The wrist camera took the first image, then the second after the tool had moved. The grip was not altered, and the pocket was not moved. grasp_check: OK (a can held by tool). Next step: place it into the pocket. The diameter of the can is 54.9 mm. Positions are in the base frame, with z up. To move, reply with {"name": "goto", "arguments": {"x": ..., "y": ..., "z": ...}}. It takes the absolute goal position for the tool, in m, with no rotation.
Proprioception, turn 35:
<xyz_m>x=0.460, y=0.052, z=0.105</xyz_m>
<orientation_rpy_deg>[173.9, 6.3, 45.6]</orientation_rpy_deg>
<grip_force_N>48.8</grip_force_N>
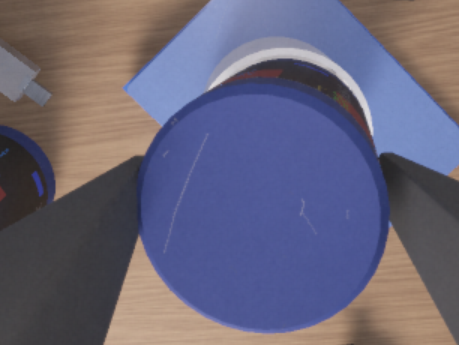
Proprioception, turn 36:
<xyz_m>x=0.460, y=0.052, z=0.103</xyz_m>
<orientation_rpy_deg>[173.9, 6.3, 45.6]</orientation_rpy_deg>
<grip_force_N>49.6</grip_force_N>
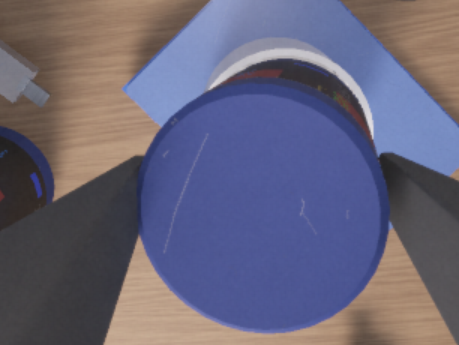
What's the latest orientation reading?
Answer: [173.9, 6.3, 45.6]
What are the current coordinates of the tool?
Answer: x=0.460, y=0.052, z=0.103
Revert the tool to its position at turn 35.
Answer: {"name": "goto", "arguments": {"x": 0.460, "y": 0.052, "z": 0.105}}
